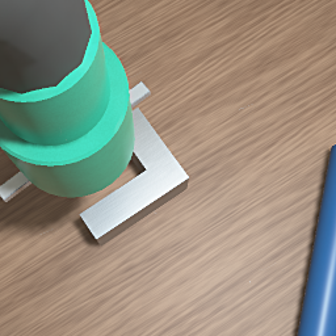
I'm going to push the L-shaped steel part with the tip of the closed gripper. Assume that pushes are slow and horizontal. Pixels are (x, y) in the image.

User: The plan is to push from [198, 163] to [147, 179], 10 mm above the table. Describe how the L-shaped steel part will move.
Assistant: It slides along with almost no turn.
